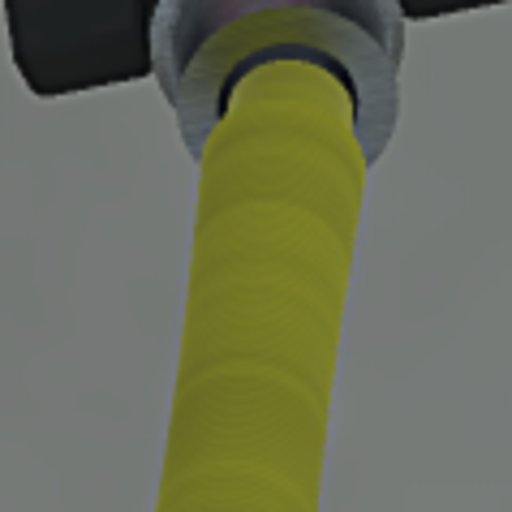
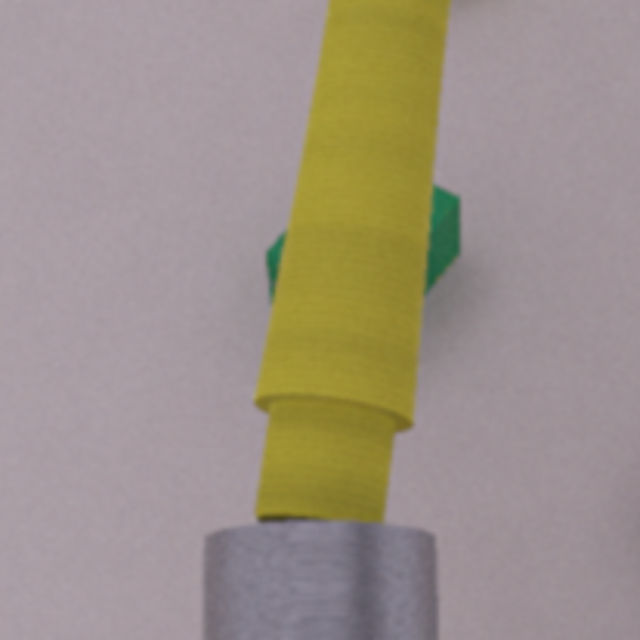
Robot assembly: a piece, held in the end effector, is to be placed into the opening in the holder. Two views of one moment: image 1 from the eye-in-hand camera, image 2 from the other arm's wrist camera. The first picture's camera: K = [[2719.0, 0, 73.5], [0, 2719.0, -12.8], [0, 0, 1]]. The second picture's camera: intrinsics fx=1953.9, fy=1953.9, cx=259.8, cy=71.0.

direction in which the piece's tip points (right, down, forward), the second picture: [-0.15, 0.92, -0.36]
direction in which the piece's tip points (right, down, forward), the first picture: [0.14, -0.46, 0.88]
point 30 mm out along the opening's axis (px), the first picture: [328, 351]
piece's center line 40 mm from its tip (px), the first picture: [241, 472]
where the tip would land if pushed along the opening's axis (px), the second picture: [317, 539]

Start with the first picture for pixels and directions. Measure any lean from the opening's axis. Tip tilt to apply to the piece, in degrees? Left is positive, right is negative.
+9°

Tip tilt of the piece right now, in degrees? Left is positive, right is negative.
-9°
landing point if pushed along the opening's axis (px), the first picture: [290, 106]
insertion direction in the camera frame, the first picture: [-0.01, -0.44, 0.90]
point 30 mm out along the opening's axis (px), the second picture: [315, 111]
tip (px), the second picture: [317, 528]

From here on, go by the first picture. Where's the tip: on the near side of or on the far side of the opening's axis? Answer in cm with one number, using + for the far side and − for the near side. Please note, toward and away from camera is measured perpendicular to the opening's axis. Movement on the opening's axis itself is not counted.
0.01
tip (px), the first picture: [290, 112]
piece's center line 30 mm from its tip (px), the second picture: [375, 105]
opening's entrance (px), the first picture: [287, 105]
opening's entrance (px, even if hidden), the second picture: [319, 539]
